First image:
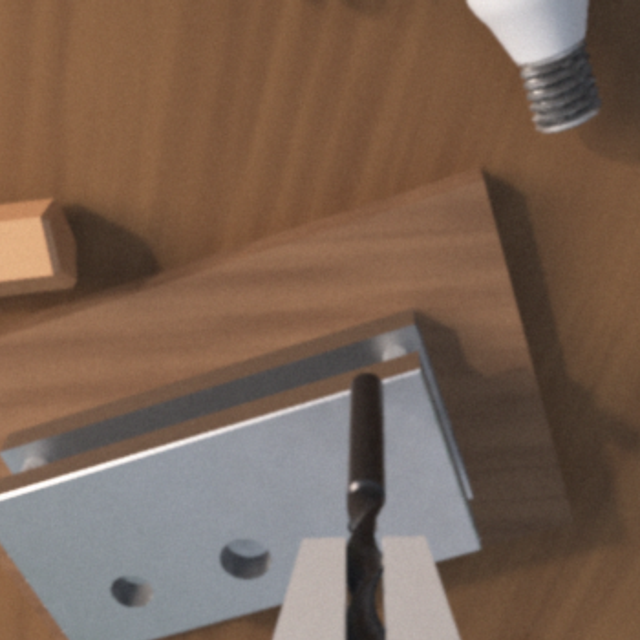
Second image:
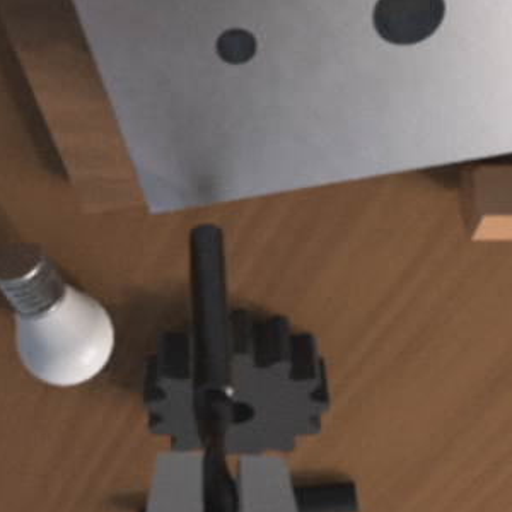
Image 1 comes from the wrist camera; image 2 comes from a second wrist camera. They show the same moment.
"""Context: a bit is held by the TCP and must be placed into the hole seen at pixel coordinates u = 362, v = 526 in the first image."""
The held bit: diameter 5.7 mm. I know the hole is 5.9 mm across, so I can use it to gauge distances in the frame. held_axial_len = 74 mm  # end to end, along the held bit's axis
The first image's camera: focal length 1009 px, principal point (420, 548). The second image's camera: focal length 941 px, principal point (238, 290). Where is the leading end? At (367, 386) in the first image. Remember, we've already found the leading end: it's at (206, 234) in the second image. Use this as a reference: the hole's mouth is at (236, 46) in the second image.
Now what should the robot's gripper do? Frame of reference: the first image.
Move the bit 1.3 mm left and 32.6 mm farther from the camera. Then slide it straight in.
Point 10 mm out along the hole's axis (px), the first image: (363, 558)
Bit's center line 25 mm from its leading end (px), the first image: (366, 466)
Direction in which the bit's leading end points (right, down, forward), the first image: [-0.04, -0.61, 0.79]
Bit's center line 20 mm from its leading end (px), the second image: (210, 326)
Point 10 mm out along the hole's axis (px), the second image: (238, 87)
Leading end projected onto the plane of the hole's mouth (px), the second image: (205, 216)
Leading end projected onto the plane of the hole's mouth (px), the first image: (366, 374)
